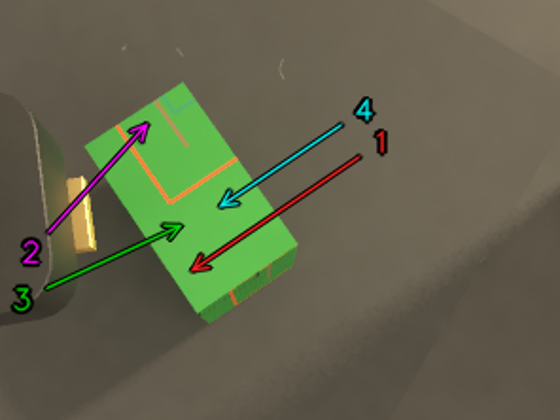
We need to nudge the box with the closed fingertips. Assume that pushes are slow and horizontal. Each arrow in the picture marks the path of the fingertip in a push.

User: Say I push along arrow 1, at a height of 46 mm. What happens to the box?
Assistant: It slides, and turns clockwise by about 55° (seen from above).
